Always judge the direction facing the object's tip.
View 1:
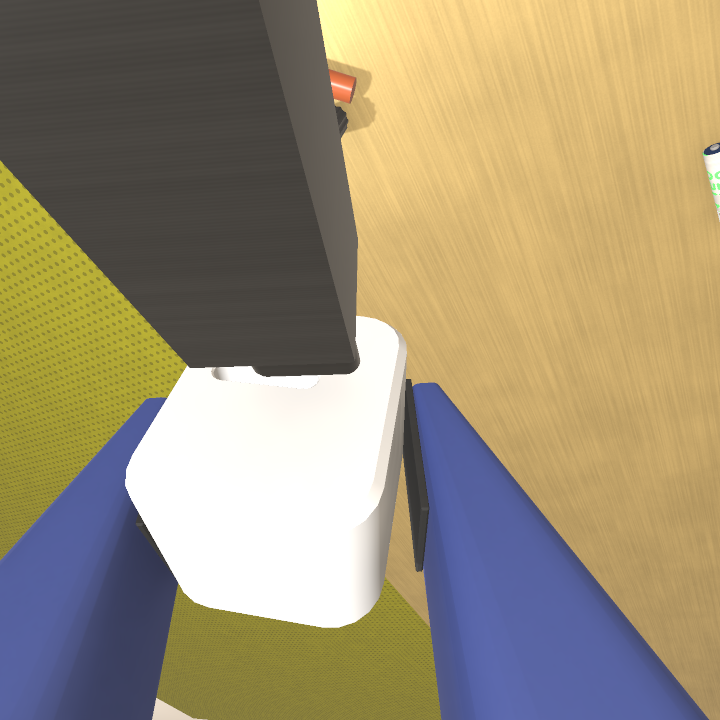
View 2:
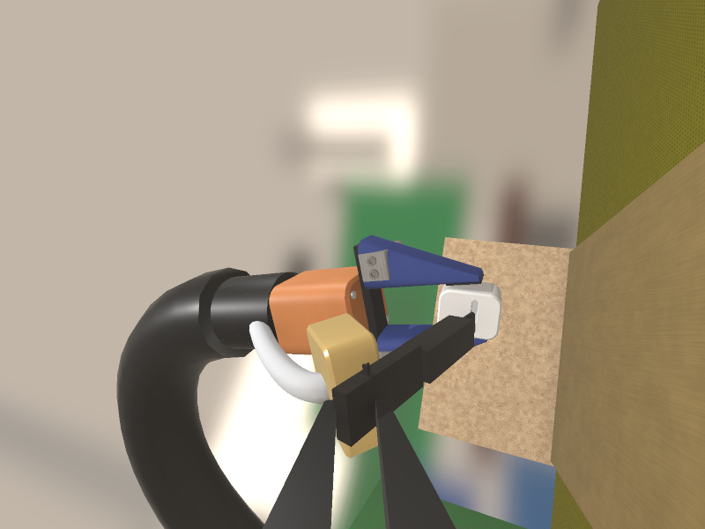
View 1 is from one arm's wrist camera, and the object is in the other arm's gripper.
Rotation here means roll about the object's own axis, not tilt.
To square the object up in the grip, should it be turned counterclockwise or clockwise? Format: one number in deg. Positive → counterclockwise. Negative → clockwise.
8
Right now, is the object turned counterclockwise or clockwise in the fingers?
clockwise
